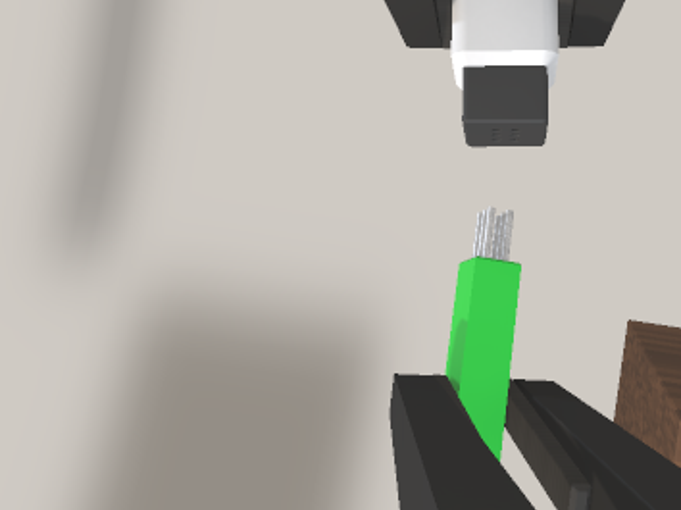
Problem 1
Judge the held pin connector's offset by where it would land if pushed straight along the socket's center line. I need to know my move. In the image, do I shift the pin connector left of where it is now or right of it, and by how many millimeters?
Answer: Right of it, 1.3 mm

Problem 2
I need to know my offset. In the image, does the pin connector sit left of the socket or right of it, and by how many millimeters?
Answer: Left of it, 1.3 mm

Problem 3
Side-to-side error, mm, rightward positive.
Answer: -1.3 mm

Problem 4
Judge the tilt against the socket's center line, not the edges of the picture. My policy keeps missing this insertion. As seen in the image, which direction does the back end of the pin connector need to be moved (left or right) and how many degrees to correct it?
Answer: Right, 7 degrees

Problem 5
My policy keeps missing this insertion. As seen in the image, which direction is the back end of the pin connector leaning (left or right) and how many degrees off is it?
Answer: Left, 7 degrees

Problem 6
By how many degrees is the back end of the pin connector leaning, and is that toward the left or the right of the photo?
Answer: 7°, toward the left.
